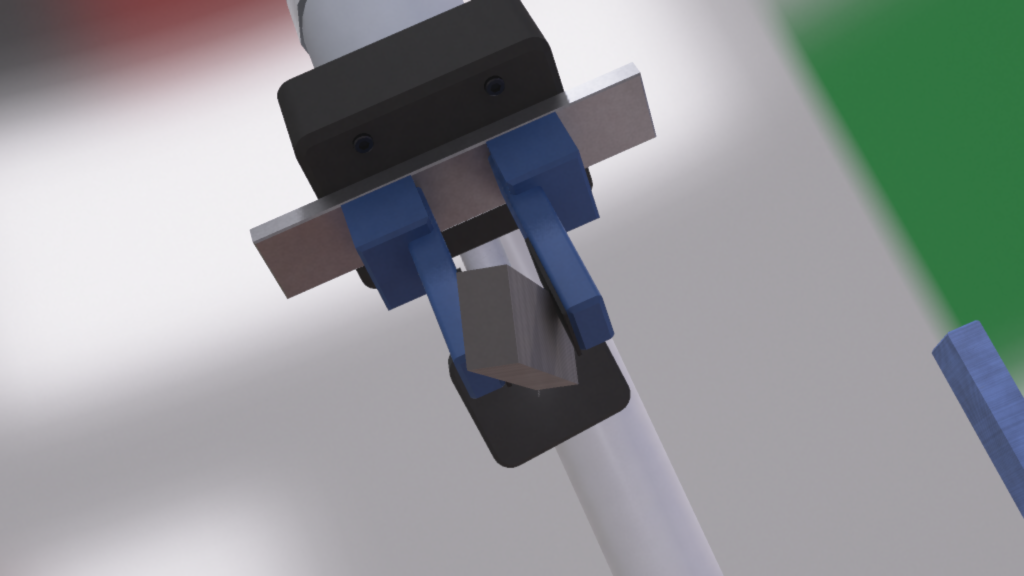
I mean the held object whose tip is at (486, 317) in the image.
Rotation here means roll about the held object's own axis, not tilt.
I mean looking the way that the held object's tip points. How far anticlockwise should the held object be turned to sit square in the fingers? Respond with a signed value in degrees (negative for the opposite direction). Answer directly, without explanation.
-17
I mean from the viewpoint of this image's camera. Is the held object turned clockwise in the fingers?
yes
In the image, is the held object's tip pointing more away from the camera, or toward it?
toward
